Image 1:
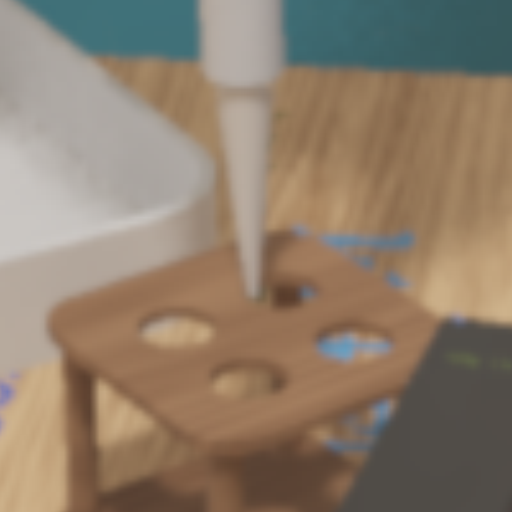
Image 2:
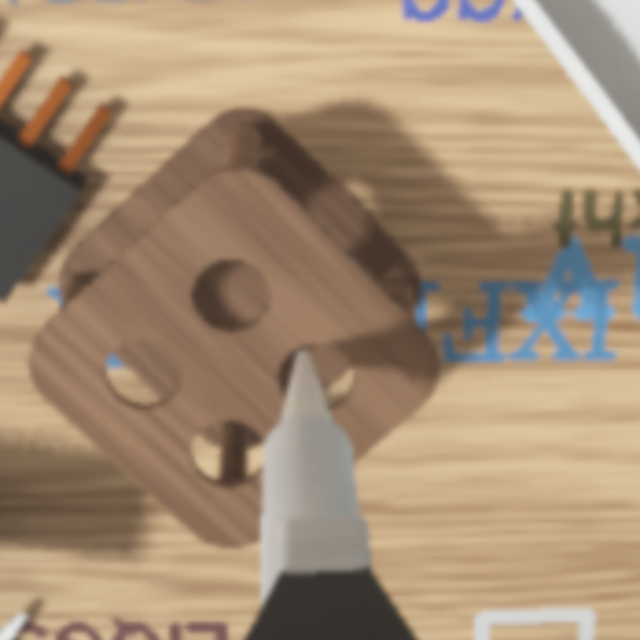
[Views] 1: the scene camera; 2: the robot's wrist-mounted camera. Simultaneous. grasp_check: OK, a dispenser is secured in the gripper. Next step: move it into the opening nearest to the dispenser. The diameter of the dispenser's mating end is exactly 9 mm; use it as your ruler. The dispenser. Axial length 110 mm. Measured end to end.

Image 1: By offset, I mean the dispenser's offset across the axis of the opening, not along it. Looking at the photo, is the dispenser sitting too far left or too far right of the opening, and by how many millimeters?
Too far left, 4 mm
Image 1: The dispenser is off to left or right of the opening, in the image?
Left
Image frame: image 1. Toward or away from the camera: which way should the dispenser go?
Away from the camera
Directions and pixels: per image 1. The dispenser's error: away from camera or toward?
Toward the camera.
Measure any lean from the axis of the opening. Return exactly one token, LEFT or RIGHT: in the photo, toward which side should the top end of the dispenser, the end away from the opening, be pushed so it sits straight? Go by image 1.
RIGHT
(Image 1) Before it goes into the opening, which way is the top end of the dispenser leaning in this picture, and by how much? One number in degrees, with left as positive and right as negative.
2°
